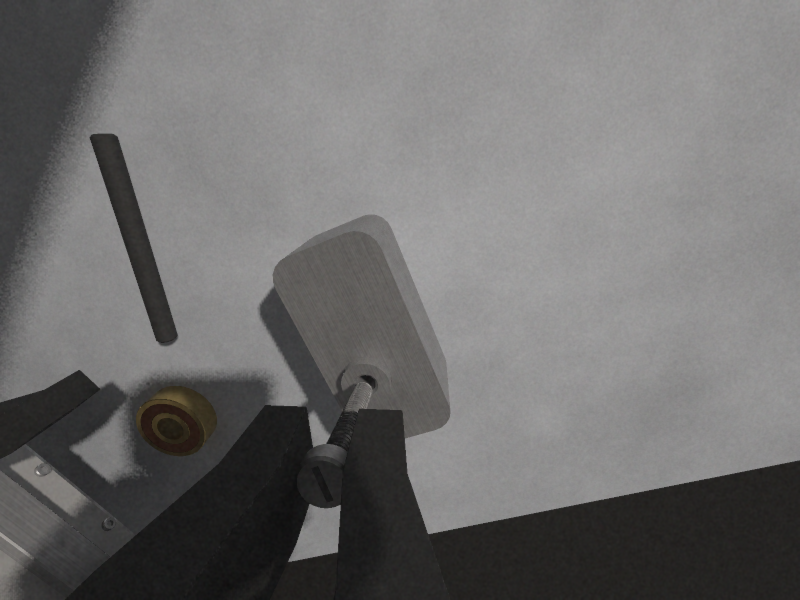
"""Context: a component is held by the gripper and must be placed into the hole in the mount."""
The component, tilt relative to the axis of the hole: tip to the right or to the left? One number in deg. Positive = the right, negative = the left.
4
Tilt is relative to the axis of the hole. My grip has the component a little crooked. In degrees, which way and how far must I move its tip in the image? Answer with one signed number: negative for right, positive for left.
4°
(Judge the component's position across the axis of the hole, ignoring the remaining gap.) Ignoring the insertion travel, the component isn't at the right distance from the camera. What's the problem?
It's too close to the camera.
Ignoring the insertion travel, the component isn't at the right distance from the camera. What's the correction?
Move it farther from the camera.
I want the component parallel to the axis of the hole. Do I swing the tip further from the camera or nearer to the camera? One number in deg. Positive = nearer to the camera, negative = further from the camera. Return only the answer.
11
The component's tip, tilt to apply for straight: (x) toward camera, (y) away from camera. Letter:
x
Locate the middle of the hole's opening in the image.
(365, 385)
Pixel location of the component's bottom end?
(363, 390)
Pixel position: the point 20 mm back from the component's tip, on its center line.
(349, 422)
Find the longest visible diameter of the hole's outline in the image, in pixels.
20
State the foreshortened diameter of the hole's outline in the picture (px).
17
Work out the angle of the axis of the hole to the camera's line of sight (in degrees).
35
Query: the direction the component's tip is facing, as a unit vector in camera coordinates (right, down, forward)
[0.08, -0.18, 0.98]
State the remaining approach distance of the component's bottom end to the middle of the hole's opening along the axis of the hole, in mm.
4.8 mm
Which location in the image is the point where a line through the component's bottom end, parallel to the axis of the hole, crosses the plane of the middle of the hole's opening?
(365, 381)
